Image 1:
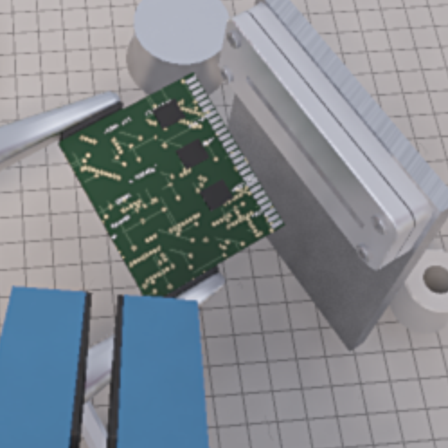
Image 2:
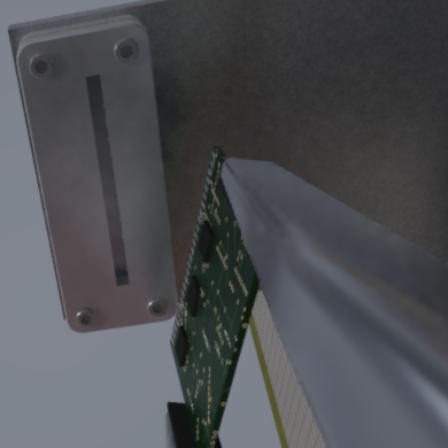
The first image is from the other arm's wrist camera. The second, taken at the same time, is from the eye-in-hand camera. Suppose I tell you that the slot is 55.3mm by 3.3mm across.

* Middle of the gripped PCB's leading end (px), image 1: [238, 147]
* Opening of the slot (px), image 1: [302, 149]
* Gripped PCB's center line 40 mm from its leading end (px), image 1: [125, 210]
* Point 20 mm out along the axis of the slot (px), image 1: [244, 182]
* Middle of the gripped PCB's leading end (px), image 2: [193, 251]
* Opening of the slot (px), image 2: [109, 188]
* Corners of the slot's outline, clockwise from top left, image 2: [85, 77], [100, 74], [129, 284], [117, 286]
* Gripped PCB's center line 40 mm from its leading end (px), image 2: [225, 339]
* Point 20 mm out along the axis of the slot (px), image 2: [114, 221]
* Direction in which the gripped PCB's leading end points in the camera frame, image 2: [0.01, -0.49, 0.87]
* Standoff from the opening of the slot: 0.008 m
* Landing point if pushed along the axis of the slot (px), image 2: [188, 237]
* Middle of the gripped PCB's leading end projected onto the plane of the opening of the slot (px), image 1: [260, 135]
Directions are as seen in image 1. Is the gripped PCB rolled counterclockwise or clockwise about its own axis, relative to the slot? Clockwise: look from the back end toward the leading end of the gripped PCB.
Clockwise
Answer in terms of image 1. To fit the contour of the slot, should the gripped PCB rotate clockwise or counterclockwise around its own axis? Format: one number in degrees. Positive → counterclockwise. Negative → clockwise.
+16
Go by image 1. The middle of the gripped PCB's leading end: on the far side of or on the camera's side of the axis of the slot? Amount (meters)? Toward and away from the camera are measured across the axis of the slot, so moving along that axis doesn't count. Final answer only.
Far side, 0.023 m
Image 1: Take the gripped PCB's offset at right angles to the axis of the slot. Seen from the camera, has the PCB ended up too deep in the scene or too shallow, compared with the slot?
Too deep
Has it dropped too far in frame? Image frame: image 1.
No
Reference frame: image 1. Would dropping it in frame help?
Yes
